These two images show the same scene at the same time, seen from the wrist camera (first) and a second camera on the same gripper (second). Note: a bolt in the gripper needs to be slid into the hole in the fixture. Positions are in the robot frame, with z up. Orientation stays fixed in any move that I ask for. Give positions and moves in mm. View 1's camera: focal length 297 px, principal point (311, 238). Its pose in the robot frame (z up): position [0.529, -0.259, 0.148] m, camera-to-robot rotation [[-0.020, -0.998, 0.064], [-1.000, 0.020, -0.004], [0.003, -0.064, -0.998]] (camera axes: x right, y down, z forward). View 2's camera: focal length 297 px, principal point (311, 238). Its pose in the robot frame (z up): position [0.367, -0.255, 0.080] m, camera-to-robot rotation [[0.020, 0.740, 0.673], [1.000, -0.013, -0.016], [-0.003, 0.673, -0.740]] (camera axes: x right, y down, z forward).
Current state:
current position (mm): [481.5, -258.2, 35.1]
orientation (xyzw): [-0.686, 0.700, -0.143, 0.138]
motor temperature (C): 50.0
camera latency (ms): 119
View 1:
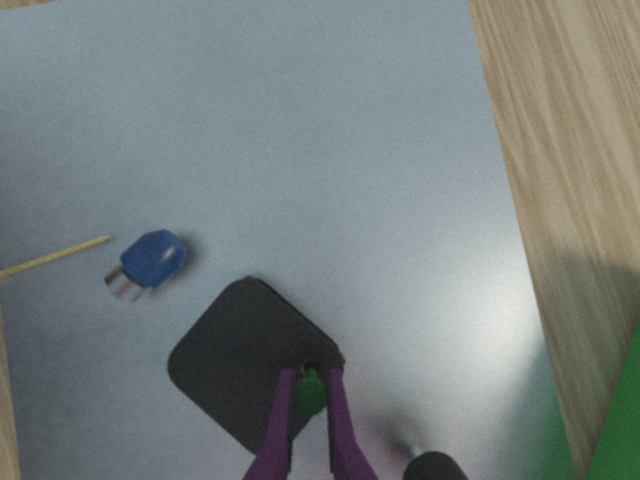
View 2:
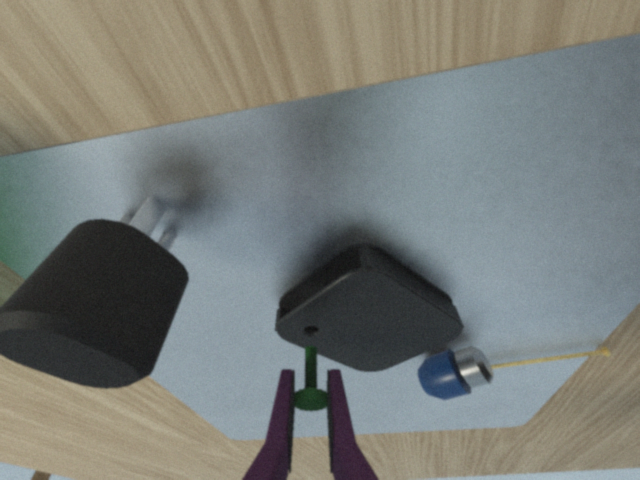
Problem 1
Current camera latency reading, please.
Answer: 119 ms
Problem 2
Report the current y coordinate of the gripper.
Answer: -258.2
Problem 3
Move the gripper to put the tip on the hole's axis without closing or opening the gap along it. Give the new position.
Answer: [481.2, -258.1, 35.1]
